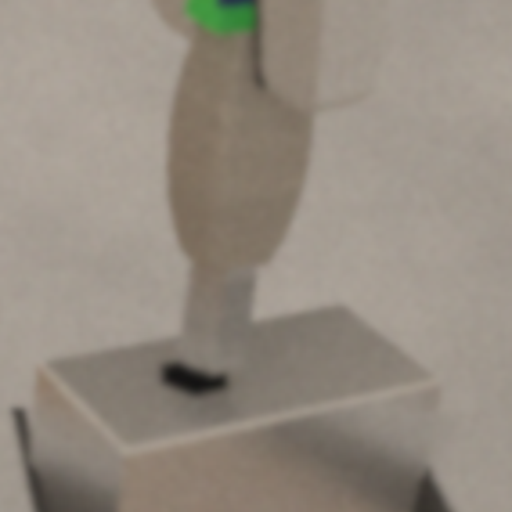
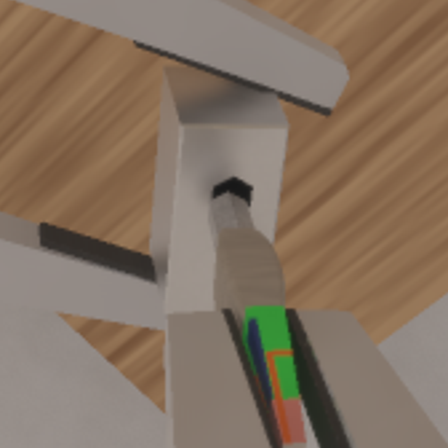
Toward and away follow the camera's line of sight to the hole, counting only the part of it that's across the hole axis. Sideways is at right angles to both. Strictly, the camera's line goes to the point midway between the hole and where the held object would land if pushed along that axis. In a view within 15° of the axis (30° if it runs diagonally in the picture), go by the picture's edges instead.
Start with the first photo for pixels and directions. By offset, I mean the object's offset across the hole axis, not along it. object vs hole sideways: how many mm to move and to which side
1.0 mm, left

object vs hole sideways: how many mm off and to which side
1.0 mm, right

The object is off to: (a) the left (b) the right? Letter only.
b
